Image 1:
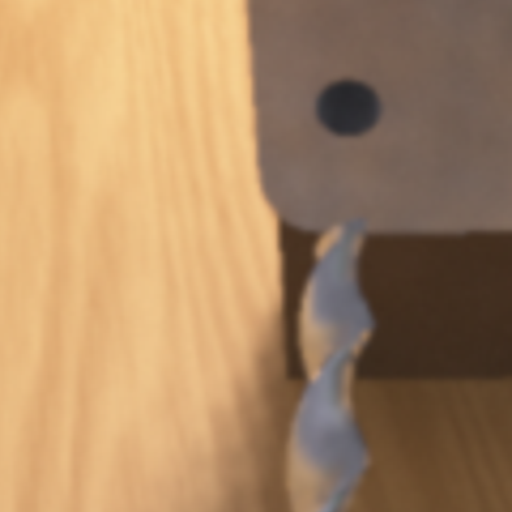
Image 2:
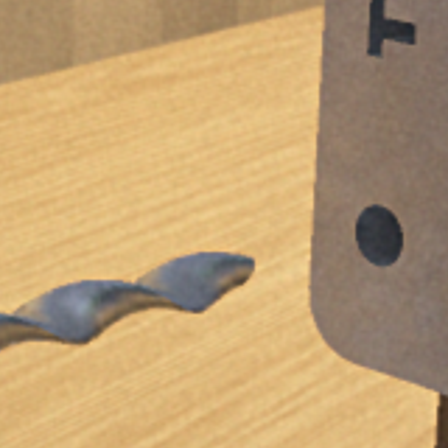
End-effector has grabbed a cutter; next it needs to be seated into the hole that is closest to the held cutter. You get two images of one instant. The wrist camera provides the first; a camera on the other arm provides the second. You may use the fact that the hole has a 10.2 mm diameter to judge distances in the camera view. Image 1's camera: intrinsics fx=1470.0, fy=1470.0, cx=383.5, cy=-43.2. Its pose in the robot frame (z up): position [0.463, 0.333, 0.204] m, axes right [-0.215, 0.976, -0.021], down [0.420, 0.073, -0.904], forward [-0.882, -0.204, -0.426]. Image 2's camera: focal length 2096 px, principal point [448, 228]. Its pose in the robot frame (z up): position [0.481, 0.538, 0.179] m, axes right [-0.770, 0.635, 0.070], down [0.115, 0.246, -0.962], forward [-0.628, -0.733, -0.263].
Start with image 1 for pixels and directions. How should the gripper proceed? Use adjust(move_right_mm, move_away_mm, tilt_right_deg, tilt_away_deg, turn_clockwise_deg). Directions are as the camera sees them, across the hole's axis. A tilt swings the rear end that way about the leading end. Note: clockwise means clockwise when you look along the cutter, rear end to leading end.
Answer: adjust(-0.3, 0.0, 0, 0, 0)

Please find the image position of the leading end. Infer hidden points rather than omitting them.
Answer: [342, 238]

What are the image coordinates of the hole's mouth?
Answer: [348, 108]

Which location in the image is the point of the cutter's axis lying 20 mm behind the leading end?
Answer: [336, 339]

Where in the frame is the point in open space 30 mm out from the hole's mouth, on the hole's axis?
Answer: [340, 225]

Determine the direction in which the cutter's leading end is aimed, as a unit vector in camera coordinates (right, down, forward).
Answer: [0.01, -0.43, 0.90]

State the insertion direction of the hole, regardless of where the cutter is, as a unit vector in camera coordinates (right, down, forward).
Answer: [0.01, -0.43, 0.90]

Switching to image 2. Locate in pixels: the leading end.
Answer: [237, 273]

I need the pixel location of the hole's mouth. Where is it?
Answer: [379, 235]

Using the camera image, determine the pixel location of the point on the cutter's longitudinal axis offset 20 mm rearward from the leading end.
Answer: [138, 298]

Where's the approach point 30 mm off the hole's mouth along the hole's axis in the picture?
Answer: [249, 269]

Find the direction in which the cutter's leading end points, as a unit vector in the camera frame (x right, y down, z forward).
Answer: [0.62, -0.16, 0.76]

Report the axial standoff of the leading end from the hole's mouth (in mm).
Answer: 33

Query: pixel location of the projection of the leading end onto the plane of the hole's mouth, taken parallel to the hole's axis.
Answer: [380, 236]

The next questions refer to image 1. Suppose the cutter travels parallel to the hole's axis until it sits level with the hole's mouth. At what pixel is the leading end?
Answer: [350, 108]
